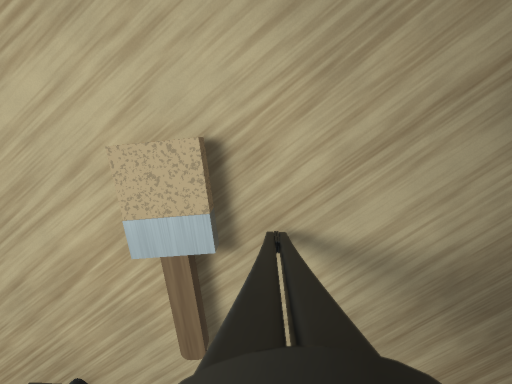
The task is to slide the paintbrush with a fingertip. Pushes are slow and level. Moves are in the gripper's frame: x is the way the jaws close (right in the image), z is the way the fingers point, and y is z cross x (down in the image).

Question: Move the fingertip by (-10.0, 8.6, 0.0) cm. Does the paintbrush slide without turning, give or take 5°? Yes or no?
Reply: No

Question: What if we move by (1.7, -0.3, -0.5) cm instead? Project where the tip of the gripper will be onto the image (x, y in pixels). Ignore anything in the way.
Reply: (305, 236)
